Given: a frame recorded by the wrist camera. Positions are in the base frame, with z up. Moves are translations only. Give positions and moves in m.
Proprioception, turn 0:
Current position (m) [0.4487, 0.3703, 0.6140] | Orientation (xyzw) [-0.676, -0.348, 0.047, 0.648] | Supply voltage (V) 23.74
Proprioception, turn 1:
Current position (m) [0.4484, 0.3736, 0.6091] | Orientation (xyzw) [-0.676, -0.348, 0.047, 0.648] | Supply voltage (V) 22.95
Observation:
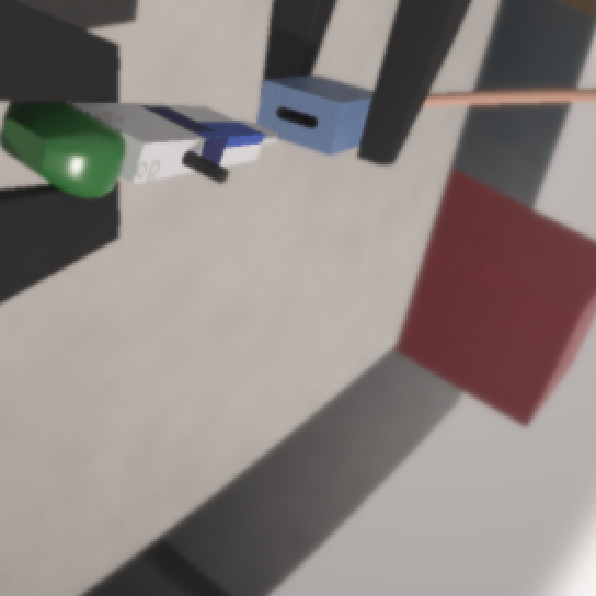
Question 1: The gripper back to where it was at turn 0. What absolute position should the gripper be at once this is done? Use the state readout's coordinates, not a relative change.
[0.4487, 0.3703, 0.6140]
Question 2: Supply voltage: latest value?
22.95 V
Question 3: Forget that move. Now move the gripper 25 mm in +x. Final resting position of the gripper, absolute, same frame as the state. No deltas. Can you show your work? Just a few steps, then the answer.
Now at [0.4484, 0.3736, 0.6091]
Move by [0.0250, 0.0000, 0.0000]
x: 0.4484 + 0.0250 = 0.4734
y: 0.3736 + 0.0000 = 0.3736
z: 0.6091 + 0.0000 = 0.6091
Answer: [0.4734, 0.3736, 0.6091]
